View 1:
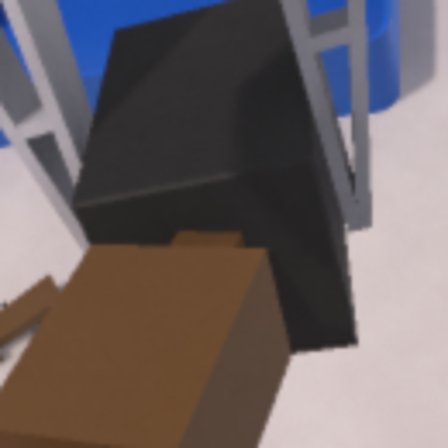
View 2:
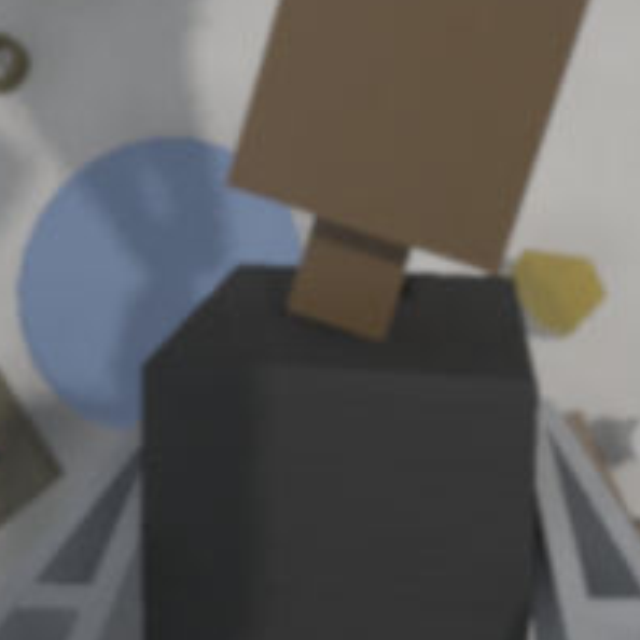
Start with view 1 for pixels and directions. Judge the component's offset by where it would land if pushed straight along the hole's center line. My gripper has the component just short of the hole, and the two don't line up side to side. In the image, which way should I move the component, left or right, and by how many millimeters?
Right, 3 mm
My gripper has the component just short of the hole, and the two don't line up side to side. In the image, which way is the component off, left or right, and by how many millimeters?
Left, 3 mm
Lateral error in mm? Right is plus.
-3 mm
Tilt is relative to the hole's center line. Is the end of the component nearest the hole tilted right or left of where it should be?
right
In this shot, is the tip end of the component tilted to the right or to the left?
It's tilted to the right.
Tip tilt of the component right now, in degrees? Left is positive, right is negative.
-16°
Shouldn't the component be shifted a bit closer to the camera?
No
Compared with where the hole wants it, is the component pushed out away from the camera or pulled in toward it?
Pulled in
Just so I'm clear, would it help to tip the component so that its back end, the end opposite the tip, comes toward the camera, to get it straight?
Yes
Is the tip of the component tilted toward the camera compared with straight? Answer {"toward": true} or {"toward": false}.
{"toward": true}
